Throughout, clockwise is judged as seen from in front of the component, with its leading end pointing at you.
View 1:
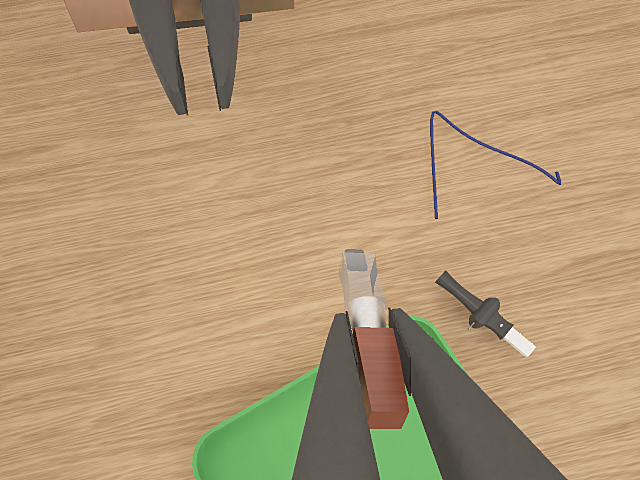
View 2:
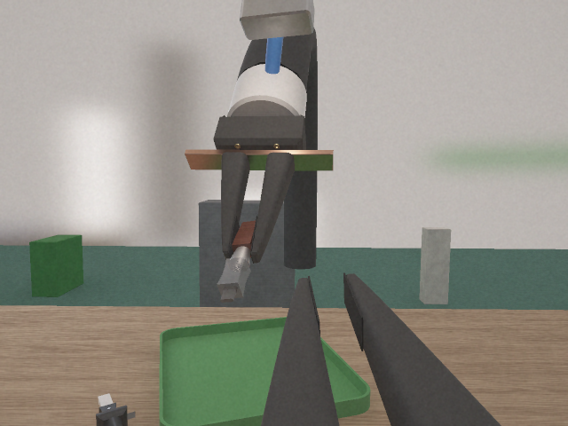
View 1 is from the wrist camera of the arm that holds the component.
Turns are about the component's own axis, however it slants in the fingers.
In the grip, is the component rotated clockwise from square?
No
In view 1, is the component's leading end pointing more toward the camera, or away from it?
Away
